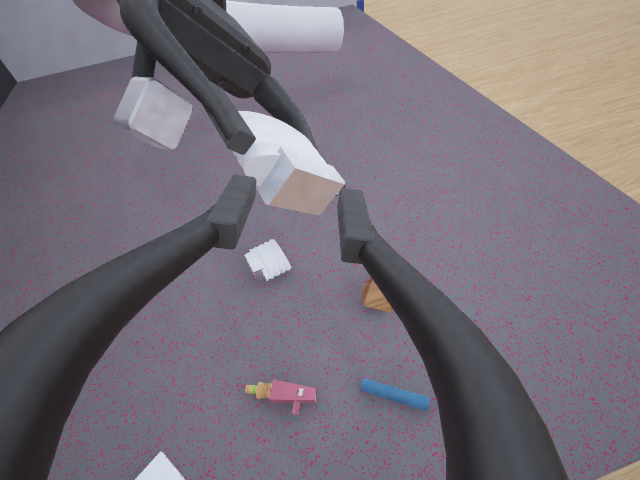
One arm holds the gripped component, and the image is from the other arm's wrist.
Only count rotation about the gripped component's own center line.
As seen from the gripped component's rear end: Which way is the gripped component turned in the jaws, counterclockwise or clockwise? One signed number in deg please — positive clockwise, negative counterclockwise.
7
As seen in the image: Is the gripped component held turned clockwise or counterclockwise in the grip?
Counterclockwise
